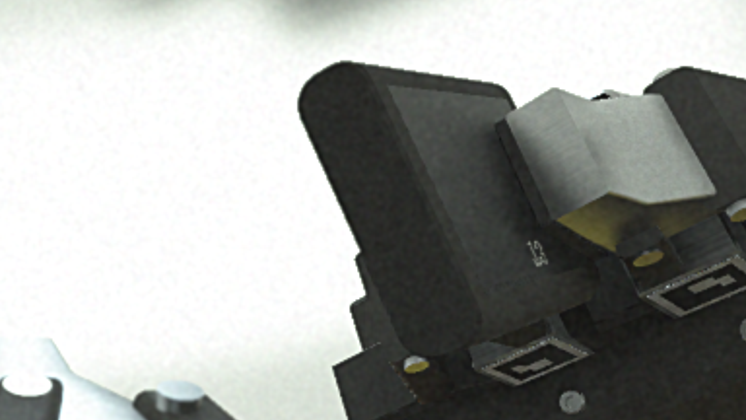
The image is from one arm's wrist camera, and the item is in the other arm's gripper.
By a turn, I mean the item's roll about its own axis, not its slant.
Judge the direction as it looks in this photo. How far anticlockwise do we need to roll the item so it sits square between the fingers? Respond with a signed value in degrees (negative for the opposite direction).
5.0

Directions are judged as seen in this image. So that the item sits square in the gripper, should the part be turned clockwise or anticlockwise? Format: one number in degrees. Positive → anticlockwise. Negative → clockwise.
5.0

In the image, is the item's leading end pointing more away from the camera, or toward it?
Toward

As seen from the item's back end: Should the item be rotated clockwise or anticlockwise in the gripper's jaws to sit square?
Clockwise
